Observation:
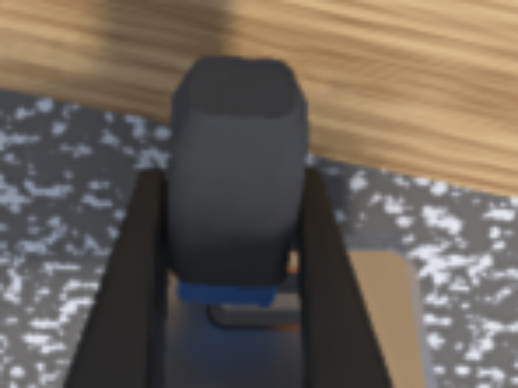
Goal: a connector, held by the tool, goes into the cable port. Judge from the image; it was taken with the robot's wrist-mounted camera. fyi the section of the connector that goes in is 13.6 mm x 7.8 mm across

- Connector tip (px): (225, 279)
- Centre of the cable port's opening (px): (263, 298)
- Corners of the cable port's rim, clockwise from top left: (212, 272), (312, 272), (316, 324), (212, 325)
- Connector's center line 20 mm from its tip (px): (232, 197)
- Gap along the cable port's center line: 3 mm
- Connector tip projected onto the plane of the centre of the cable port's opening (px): (226, 290)
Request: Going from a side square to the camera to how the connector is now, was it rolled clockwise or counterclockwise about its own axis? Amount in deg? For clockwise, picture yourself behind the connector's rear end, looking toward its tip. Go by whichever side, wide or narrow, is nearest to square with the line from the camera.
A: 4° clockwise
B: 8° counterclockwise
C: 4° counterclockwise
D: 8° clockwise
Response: C
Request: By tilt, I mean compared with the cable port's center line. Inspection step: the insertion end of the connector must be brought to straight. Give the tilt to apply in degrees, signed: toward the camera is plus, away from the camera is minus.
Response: 6°
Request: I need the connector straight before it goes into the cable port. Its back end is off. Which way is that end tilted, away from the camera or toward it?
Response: Toward the camera.
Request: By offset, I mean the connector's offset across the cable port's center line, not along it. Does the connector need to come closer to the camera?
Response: Yes.
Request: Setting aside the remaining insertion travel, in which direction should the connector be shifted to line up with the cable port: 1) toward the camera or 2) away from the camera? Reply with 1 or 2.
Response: 1
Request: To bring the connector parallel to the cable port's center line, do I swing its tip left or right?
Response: Right
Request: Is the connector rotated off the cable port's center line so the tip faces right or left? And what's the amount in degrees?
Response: 5° left
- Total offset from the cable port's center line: 5 mm
